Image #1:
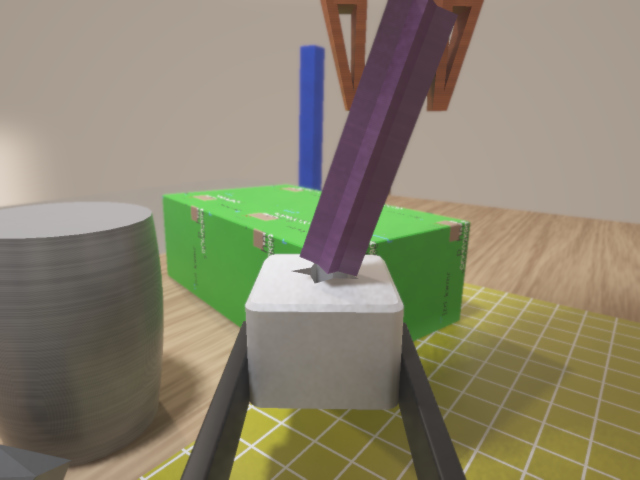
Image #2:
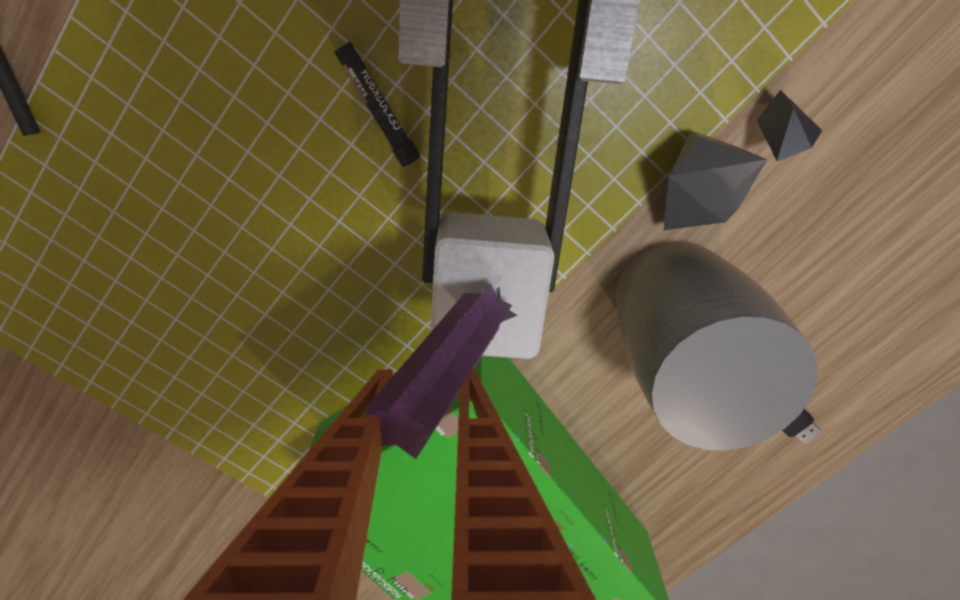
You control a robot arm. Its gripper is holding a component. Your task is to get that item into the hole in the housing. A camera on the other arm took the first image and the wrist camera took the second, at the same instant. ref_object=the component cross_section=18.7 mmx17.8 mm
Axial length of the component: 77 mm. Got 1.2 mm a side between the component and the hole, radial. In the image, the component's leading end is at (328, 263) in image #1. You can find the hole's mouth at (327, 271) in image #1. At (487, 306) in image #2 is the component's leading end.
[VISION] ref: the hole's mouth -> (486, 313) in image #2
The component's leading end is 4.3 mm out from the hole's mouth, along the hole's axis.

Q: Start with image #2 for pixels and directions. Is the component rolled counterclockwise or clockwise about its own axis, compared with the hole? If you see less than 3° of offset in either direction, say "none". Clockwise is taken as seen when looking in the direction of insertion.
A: Counterclockwise

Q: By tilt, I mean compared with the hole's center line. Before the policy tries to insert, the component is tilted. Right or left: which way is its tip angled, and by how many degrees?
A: Right, 18 degrees

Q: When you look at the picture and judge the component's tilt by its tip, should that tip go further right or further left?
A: The tip should go further left.

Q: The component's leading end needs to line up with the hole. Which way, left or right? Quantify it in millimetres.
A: Left, 0.4 mm

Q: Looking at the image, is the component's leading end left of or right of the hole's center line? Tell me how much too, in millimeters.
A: Right, 0.4 mm

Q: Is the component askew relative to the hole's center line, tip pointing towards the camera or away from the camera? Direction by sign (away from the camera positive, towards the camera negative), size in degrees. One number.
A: 3

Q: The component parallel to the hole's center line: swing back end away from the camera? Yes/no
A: Yes

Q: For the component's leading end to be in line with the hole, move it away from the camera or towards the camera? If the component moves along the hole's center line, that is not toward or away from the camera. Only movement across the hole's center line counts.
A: Away

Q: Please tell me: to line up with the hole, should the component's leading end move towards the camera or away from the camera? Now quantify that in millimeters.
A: Away, 5.2 mm

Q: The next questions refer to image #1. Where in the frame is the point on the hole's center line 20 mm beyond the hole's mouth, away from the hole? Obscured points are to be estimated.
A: (327, 211)

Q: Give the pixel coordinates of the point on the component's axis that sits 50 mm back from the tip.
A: (385, 105)

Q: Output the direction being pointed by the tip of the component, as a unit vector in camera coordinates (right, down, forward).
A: [-0.32, 0.91, 0.25]

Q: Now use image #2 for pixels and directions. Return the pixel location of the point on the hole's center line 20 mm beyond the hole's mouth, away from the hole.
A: (487, 340)

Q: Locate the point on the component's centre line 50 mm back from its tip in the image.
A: (437, 374)

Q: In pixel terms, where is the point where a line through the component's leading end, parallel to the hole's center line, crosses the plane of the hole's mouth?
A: (487, 300)

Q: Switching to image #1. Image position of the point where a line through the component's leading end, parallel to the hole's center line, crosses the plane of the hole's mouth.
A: (328, 276)

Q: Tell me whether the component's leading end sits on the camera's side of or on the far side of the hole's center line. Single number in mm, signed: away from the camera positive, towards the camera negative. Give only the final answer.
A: -5.2

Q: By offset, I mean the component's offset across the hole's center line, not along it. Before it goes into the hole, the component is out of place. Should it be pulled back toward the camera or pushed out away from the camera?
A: Pushed out
